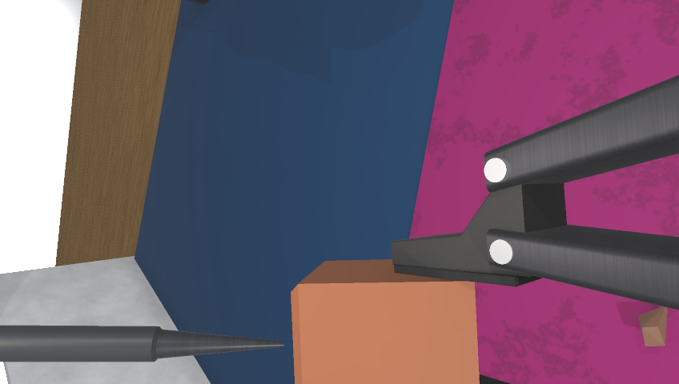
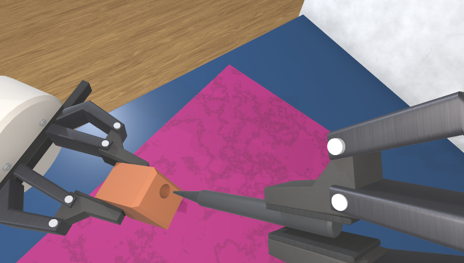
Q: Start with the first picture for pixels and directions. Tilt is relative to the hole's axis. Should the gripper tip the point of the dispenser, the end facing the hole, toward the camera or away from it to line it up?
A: Toward the camera
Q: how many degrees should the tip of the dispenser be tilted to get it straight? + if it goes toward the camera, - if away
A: +15.2°
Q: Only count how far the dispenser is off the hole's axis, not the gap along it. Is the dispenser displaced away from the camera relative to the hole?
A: Yes
